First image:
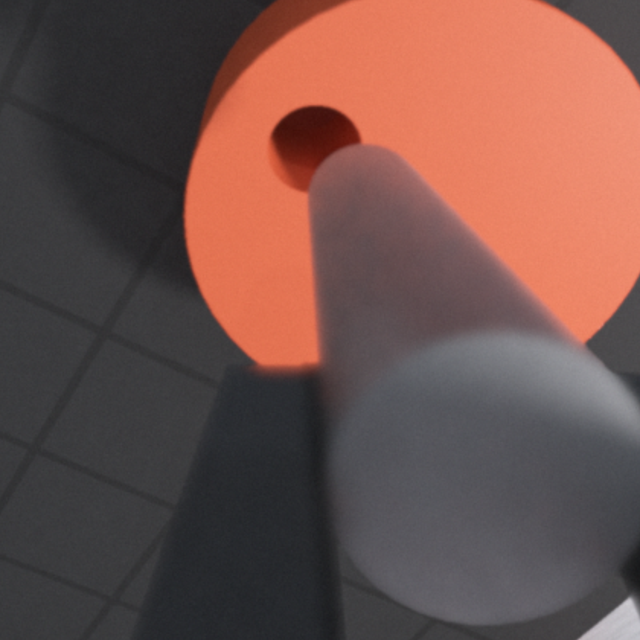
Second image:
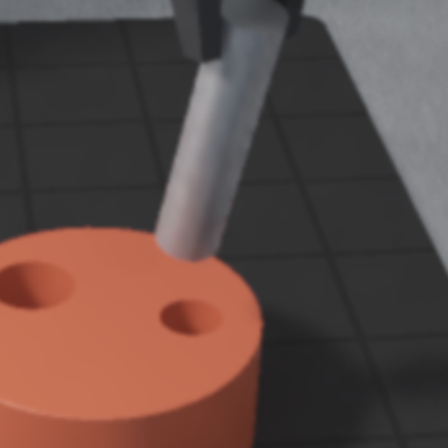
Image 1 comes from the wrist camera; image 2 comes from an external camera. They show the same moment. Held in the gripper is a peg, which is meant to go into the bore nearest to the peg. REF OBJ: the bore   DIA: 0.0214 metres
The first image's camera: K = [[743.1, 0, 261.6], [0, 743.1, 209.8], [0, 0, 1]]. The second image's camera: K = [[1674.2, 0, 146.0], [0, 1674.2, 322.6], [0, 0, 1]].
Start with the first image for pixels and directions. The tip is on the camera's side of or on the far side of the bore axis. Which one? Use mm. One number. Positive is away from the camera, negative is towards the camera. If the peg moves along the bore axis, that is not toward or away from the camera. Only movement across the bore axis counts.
-2.8
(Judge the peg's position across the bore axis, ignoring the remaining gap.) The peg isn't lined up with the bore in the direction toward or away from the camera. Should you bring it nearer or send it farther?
Farther
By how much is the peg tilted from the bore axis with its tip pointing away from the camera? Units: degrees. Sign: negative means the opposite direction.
+13.8
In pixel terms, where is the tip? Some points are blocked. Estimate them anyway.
(364, 200)
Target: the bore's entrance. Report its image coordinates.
(314, 150)
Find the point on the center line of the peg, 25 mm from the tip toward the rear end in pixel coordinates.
(380, 235)
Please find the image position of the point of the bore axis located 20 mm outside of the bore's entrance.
(319, 187)
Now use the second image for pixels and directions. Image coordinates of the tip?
(186, 239)
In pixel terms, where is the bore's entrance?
(190, 317)
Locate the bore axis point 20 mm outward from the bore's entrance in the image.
(193, 267)
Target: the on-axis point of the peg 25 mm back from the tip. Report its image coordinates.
(203, 180)
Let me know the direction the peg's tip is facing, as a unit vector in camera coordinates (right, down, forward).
[-0.19, 0.70, 0.69]
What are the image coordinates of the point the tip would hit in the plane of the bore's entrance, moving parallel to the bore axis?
(182, 330)
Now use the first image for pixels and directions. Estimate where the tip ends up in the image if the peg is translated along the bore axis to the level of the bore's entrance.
(347, 132)
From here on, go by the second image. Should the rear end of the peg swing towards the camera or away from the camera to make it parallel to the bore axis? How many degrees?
9.4° away
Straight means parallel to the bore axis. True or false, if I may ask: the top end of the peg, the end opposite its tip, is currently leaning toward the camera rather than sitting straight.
True
